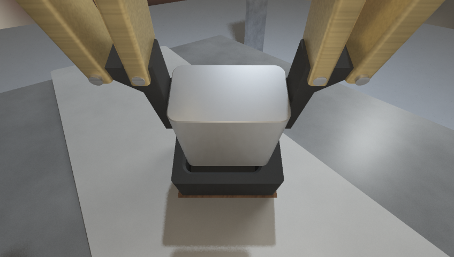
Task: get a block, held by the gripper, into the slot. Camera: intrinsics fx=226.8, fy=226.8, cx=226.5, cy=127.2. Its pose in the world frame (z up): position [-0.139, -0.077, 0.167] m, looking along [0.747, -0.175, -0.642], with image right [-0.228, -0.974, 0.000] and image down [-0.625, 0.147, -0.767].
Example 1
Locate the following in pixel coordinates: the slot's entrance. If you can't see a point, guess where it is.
(222, 150)

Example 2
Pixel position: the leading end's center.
(228, 143)

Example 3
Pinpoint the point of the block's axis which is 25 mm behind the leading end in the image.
(228, 125)

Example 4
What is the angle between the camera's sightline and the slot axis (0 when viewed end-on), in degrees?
23°

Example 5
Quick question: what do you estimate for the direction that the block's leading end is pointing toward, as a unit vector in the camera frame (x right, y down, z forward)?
[0.00, 0.46, 0.89]

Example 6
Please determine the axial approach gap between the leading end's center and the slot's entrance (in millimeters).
22.5 mm

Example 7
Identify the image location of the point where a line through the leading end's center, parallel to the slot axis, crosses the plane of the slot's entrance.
(227, 156)

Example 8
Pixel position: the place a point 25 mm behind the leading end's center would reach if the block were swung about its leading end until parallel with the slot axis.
(228, 124)

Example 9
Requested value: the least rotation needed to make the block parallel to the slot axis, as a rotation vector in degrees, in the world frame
[0, 1, 0]

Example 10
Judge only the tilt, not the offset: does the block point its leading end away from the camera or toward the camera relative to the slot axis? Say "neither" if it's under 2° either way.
neither

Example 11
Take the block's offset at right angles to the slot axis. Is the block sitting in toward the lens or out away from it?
in

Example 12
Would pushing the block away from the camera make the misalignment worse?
No

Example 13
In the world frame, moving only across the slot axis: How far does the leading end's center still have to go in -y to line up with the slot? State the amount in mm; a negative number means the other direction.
-2.9

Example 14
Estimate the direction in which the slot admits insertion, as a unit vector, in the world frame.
[0.35, -0.08, -0.93]

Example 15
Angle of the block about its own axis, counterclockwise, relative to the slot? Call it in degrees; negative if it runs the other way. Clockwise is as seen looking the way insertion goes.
0
